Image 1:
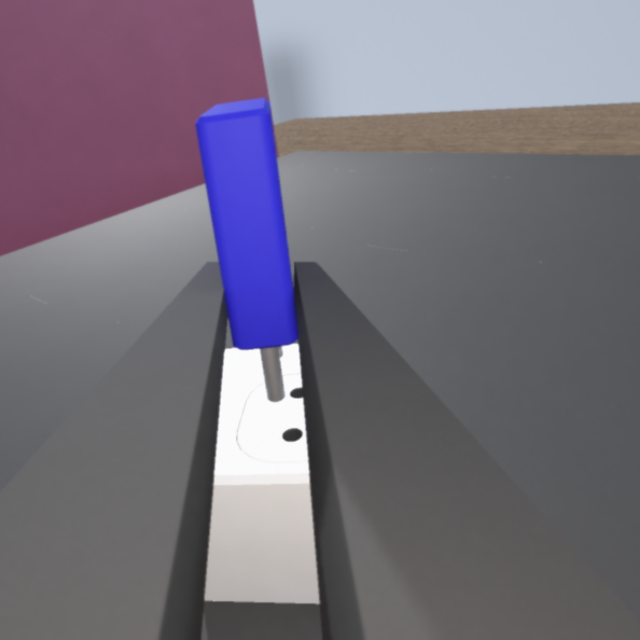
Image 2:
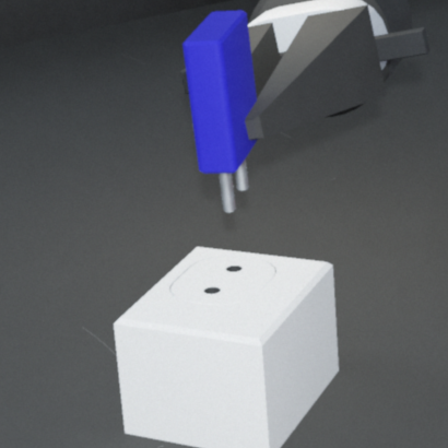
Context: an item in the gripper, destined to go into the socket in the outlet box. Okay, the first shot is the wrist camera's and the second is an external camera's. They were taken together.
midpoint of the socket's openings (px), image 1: (295, 412)
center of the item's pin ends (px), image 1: (275, 376)
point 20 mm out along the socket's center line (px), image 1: (284, 352)
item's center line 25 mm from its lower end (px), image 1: (262, 282)
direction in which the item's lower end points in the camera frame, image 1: [0.14, 0.94, 0.31]
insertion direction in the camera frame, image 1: [0.17, 0.92, 0.34]
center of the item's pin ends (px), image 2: (236, 199)
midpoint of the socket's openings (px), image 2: (223, 279)
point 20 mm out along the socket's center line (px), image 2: (219, 226)
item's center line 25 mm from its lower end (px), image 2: (228, 133)
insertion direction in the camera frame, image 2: [0.11, 0.95, 0.29]
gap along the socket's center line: 23.5 mm
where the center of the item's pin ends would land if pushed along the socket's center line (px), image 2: (241, 260)
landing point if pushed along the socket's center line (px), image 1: (290, 453)
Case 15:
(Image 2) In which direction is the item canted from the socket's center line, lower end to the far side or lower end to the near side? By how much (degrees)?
1° to the far side
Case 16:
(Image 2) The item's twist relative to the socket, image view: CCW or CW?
CCW
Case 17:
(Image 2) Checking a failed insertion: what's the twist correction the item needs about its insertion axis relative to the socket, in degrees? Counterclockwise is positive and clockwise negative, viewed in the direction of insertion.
-9°
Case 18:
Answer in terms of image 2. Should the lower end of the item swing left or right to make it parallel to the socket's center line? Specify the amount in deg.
3° left
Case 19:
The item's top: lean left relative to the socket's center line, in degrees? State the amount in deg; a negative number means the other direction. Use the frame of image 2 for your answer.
3
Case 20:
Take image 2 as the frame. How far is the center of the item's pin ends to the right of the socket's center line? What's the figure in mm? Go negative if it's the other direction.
6.8
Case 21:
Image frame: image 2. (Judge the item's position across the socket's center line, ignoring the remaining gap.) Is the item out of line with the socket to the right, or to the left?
right
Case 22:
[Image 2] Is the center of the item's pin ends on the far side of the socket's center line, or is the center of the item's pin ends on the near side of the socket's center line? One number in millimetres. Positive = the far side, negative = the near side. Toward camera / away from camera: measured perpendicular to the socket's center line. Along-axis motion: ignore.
15.2
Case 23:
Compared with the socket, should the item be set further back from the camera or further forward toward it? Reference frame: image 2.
Further forward
